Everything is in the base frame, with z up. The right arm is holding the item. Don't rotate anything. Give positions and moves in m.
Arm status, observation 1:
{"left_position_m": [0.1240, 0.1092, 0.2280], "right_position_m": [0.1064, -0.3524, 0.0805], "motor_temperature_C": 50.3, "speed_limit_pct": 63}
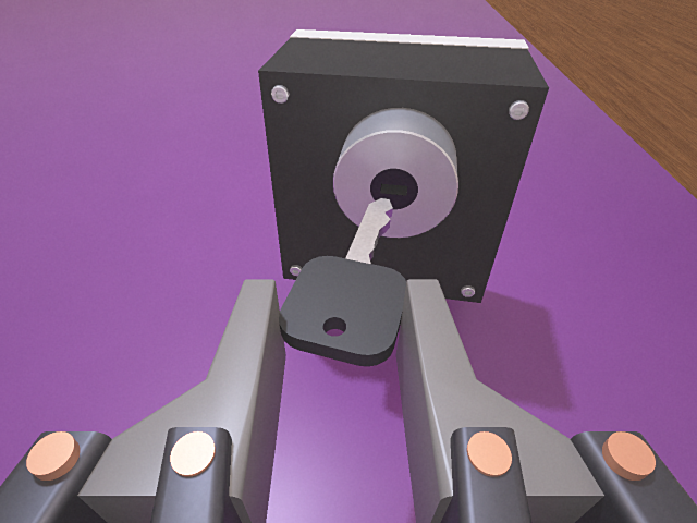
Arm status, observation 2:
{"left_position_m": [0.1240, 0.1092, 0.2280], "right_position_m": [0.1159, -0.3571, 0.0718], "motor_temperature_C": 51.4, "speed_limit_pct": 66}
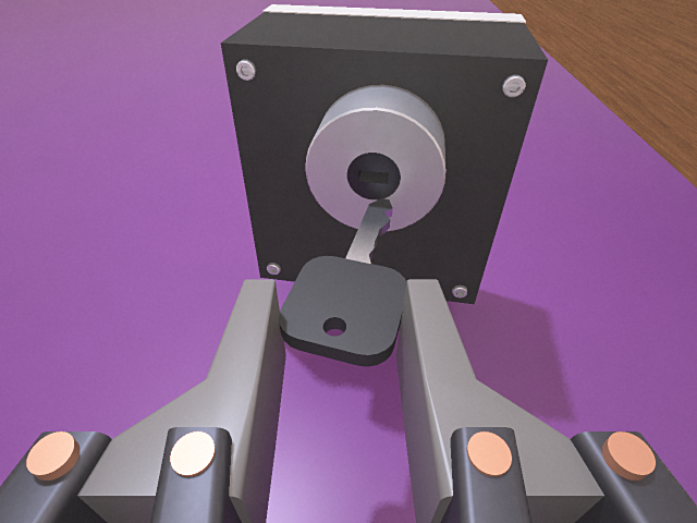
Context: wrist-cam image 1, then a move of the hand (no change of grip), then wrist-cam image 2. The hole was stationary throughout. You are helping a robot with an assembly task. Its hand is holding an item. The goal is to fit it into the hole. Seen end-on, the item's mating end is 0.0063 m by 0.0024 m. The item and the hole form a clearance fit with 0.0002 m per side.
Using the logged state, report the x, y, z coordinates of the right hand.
[0.1159, -0.3571, 0.0718]

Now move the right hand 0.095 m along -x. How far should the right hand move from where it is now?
[-0.0950, 0.0000, 0.0000]

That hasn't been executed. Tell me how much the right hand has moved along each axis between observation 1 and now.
[0.0095, -0.0047, -0.0087]
